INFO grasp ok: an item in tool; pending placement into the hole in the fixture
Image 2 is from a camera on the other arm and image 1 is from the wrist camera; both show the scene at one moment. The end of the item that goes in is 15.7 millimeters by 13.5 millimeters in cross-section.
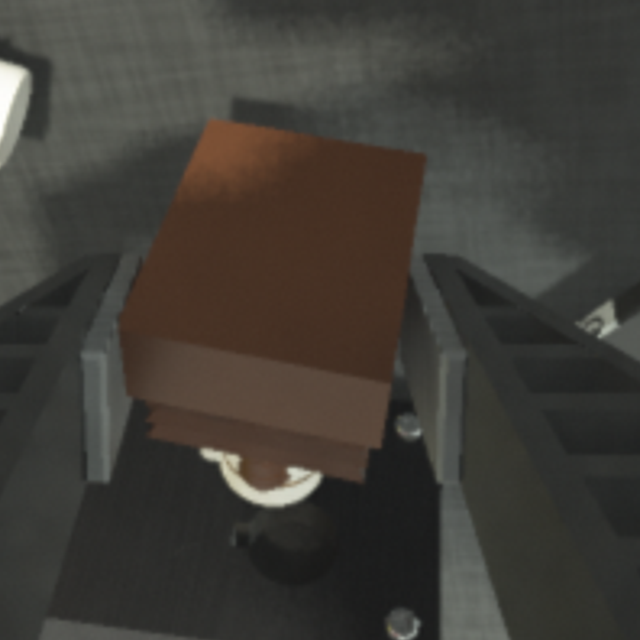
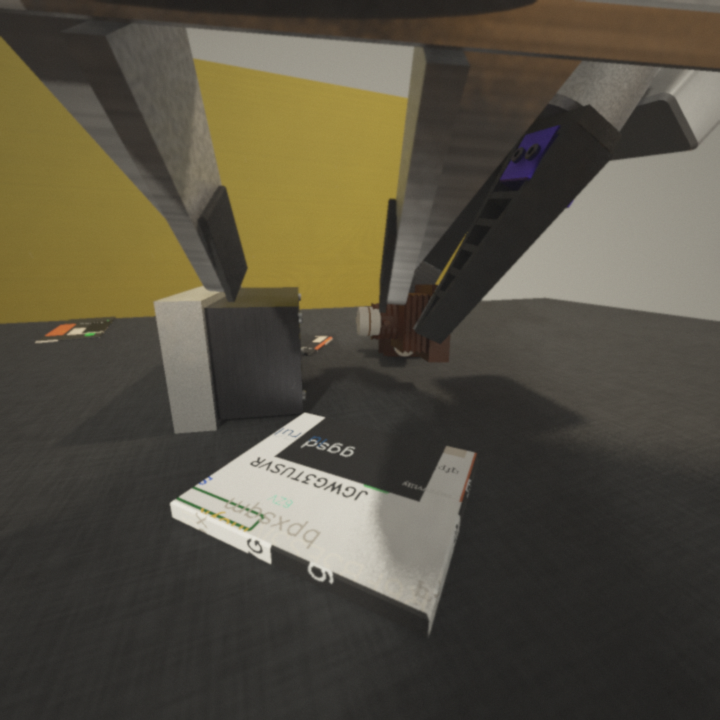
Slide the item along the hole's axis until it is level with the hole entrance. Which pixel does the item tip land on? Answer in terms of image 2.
[299, 323]
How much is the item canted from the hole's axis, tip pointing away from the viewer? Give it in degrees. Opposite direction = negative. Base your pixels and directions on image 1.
-1
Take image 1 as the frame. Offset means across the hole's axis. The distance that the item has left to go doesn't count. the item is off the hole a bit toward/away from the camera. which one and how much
toward, 5 mm
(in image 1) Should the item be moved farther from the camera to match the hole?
Yes
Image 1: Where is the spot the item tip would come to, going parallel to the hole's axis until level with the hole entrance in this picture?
[272, 571]
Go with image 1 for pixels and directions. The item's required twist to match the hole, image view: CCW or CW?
CCW
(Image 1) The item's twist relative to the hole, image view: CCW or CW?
CW
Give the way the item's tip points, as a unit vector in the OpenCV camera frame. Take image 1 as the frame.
[-0.04, 0.80, 0.60]
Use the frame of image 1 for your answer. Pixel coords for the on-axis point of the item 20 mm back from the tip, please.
[279, 358]
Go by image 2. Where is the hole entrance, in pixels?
[299, 335]
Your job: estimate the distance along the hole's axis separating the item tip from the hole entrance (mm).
27
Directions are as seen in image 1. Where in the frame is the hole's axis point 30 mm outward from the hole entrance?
[294, 416]
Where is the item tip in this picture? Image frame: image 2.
[358, 321]
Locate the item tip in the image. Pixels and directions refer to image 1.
[272, 461]
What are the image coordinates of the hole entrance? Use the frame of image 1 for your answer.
[292, 541]
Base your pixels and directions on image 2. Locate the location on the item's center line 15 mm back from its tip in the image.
[389, 321]
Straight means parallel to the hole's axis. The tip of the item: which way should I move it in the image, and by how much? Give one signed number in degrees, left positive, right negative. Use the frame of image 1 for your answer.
-2°
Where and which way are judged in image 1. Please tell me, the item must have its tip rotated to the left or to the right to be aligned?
To the right.
